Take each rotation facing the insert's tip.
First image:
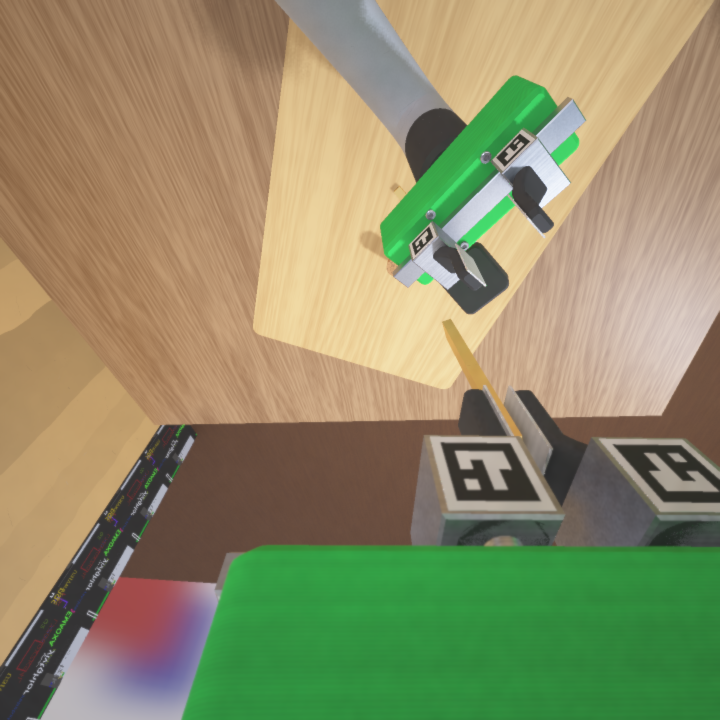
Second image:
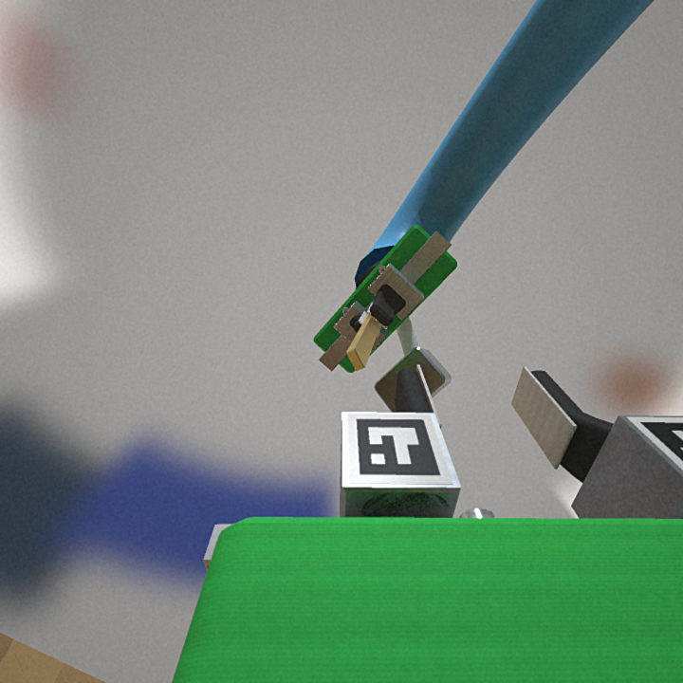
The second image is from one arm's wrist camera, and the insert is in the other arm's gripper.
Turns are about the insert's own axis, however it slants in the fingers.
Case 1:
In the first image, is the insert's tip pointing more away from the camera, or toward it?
away
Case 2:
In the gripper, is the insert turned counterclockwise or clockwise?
clockwise
